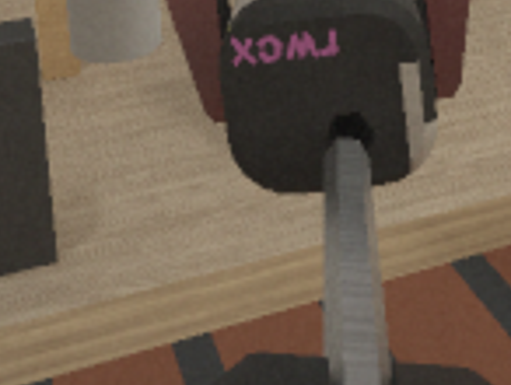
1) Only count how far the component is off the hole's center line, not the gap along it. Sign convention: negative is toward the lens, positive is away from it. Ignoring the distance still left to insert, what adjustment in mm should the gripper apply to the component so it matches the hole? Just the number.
-1.7
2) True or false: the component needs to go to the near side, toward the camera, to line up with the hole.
True
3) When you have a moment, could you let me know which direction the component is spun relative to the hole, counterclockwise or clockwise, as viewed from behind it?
Clockwise
